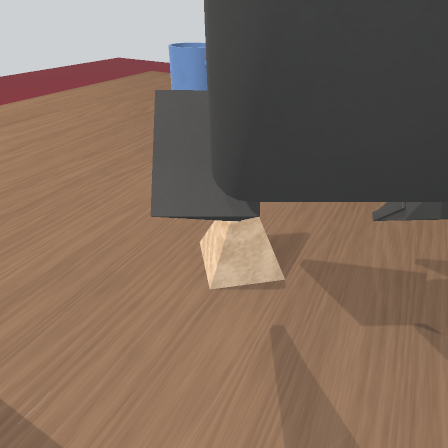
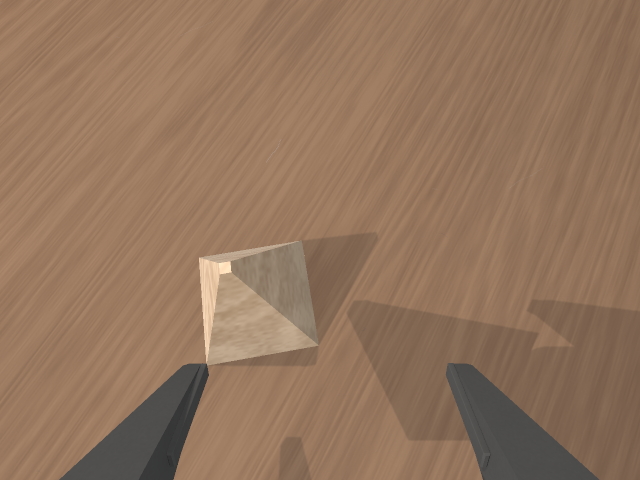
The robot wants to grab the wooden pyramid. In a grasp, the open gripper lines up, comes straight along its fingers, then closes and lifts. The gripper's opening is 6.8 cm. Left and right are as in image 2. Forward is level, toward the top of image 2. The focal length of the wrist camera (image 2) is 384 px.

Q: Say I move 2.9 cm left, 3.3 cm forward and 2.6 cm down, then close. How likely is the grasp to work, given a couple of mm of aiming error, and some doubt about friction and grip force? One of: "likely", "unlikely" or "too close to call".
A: likely

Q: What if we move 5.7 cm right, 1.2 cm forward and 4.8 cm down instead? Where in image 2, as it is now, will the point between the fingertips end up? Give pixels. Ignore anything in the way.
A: (464, 338)

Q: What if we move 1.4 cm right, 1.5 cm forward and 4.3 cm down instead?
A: (360, 330)
